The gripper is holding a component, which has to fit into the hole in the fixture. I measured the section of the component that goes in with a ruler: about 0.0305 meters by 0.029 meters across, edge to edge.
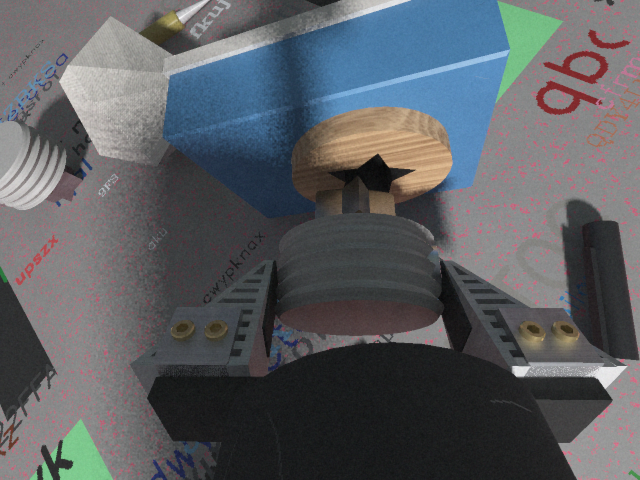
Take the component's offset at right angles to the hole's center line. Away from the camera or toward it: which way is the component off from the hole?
away
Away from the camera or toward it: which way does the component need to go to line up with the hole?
toward
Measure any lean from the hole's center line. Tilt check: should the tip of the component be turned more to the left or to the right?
left
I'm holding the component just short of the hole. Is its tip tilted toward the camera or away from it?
Away from the camera.
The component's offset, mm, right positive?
-7.4 mm
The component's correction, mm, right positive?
7.4 mm
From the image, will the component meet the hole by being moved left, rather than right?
No
